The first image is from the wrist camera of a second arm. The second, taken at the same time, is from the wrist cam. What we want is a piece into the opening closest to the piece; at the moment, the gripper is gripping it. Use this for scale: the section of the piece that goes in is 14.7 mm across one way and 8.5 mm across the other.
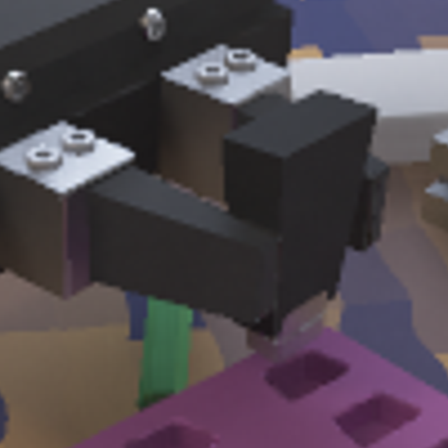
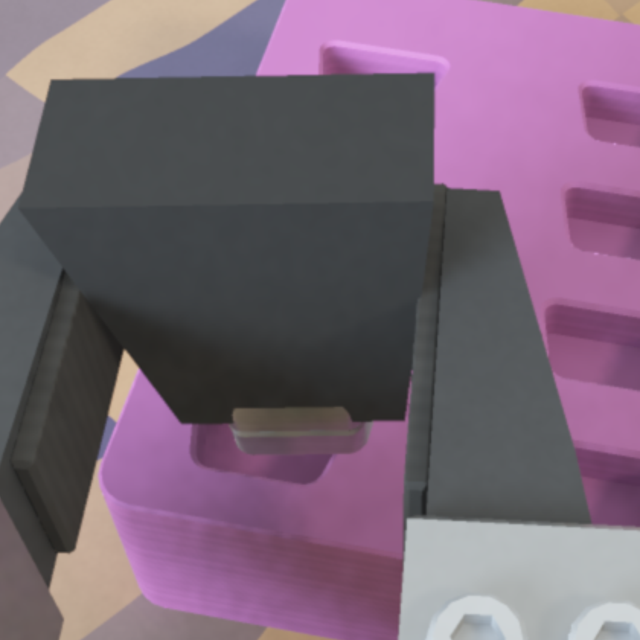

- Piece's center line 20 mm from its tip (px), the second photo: [273, 290]
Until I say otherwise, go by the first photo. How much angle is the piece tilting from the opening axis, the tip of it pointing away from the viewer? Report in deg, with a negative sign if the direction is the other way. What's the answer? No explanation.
-4
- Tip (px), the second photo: [305, 414]
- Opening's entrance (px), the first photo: [304, 372]
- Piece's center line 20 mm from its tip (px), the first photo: [292, 231]
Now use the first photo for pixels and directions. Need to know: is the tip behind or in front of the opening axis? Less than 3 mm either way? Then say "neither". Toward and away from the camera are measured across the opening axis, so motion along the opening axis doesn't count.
neither
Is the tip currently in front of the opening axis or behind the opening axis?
In front
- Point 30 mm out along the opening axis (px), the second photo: [235, 237]
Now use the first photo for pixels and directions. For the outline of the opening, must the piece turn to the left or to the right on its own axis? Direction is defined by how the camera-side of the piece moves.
Left
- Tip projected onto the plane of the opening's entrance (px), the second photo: [309, 456]
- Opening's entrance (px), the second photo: [266, 432]
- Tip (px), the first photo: [281, 341]
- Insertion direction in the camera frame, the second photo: [-0.05, 0.61, 0.79]
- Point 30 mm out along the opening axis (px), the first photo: [320, 217]
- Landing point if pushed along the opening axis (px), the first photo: [278, 378]
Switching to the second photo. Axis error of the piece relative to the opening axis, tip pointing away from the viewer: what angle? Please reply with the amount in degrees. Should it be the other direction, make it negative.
1
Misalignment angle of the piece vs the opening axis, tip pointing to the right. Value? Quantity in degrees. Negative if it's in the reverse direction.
4
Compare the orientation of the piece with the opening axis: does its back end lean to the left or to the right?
Left
